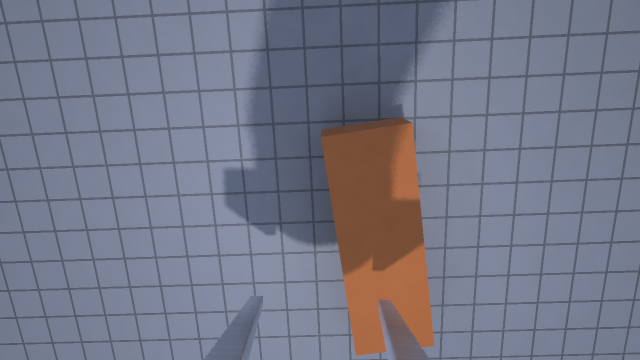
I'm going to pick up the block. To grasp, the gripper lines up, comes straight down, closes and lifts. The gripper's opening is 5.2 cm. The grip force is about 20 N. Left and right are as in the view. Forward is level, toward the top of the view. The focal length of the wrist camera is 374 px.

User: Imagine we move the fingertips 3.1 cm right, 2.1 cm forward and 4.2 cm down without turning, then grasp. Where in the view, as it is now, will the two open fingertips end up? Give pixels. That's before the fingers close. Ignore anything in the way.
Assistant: (330, 223) and (425, 225)

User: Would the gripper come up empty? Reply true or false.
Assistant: false

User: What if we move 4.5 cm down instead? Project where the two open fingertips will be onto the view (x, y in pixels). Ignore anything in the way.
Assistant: (276, 255) and (367, 258)
